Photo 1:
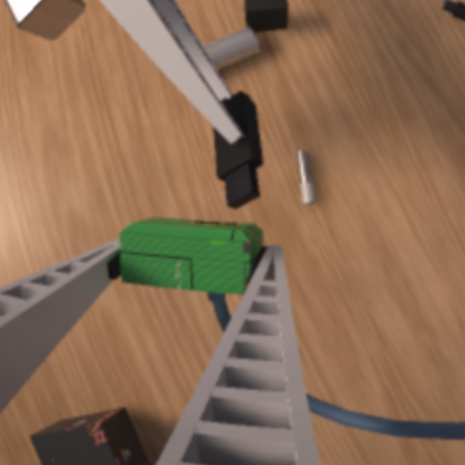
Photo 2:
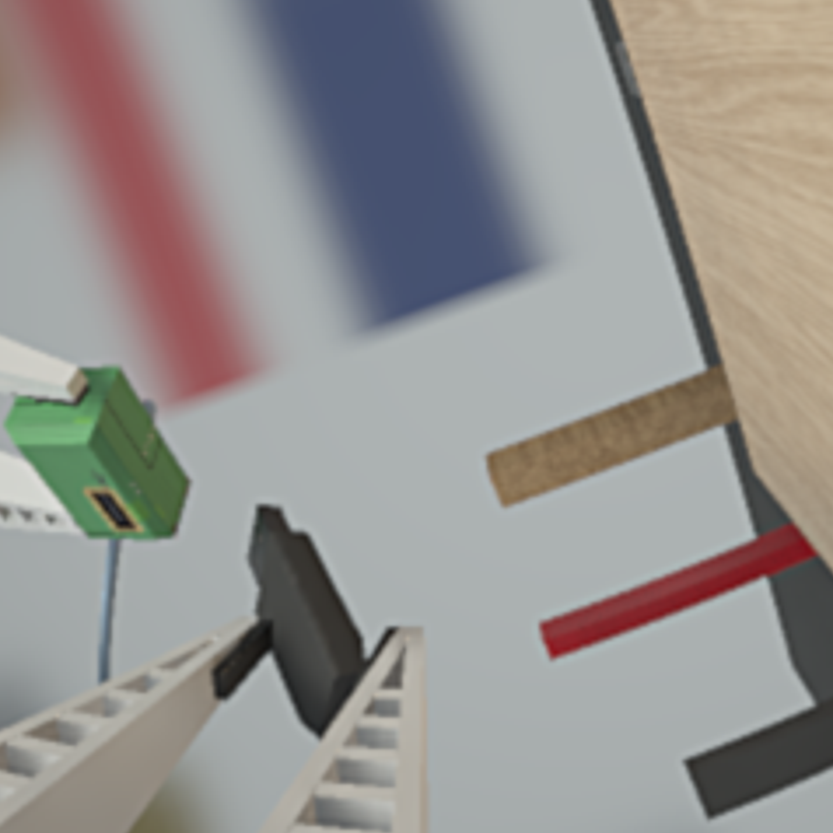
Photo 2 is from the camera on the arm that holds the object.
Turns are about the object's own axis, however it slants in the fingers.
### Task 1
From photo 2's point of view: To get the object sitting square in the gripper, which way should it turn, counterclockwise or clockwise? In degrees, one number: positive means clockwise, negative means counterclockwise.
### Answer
-22
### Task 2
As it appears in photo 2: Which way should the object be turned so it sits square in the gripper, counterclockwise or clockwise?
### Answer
Counterclockwise
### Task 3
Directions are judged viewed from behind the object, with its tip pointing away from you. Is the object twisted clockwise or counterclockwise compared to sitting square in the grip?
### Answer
Clockwise
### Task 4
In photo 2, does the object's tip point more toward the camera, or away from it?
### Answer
Away
